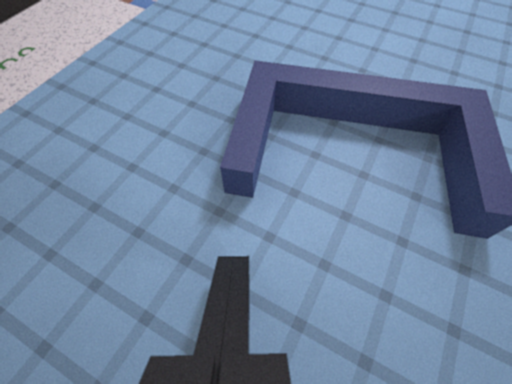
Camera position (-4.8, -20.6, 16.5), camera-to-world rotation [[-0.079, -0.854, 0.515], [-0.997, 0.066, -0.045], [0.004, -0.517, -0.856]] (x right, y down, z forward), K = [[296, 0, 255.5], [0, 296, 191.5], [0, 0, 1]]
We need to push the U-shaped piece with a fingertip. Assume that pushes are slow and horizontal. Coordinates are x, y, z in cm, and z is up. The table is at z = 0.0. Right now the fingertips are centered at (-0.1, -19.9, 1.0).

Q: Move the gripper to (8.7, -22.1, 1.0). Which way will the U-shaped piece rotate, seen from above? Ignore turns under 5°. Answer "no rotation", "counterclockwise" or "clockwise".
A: clockwise
